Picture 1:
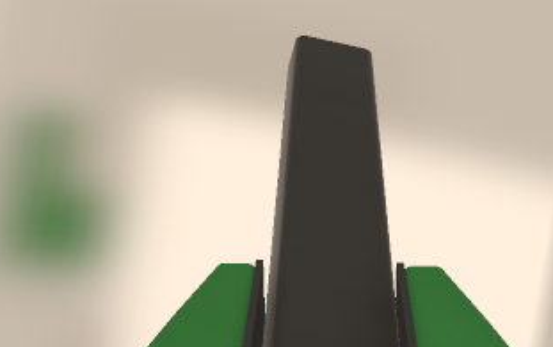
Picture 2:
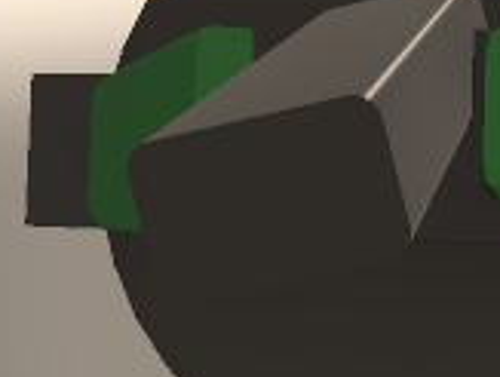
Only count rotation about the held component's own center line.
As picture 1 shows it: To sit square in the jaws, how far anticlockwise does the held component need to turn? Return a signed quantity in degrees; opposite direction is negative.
+14
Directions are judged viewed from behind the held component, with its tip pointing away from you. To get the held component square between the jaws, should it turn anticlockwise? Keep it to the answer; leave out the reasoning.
yes
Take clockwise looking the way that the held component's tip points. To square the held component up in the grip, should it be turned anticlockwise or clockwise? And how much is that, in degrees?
14 degrees anticlockwise
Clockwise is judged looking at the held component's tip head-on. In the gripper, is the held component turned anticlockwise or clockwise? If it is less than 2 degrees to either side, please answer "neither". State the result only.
anticlockwise
